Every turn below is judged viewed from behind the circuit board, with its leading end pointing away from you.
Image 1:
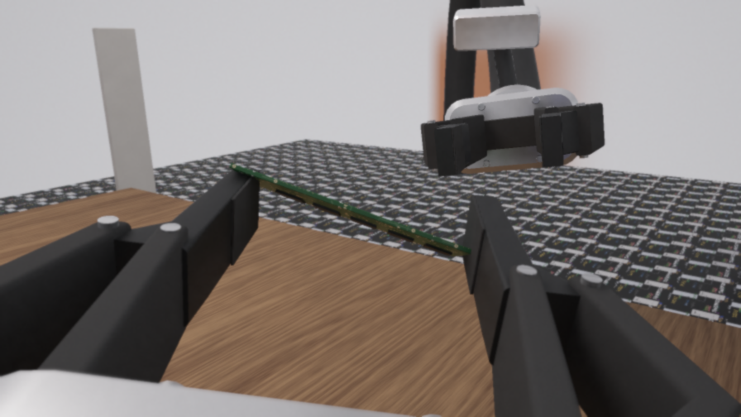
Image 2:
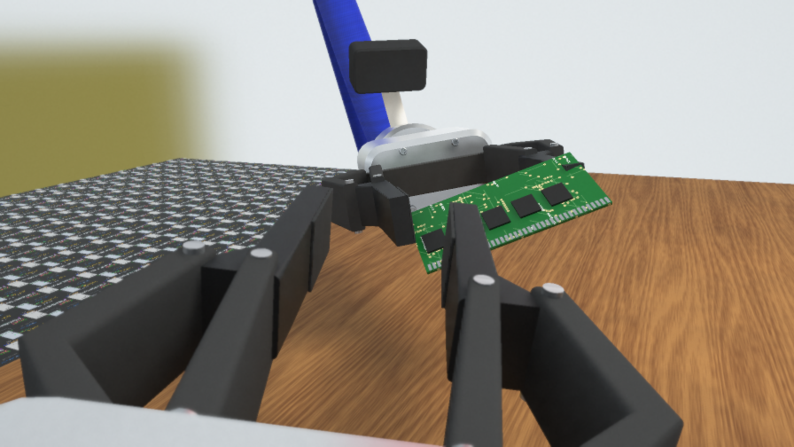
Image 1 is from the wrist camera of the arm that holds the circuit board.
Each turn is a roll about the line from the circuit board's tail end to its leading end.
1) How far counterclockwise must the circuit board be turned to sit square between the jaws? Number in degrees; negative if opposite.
13
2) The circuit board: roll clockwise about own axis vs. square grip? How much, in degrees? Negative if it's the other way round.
13
